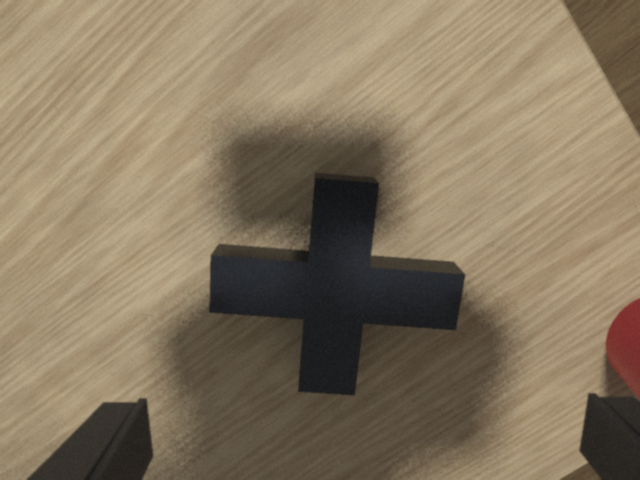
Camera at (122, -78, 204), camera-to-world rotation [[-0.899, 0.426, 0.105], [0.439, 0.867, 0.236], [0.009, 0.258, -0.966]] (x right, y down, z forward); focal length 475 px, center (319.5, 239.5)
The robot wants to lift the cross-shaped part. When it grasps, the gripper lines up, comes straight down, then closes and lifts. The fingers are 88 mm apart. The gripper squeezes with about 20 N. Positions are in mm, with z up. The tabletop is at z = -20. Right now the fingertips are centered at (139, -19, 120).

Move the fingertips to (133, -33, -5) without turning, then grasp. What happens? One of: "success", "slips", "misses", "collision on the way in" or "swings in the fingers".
success

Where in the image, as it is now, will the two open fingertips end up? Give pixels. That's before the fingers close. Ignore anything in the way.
(239, 218) and (434, 216)

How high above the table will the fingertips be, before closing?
15 mm
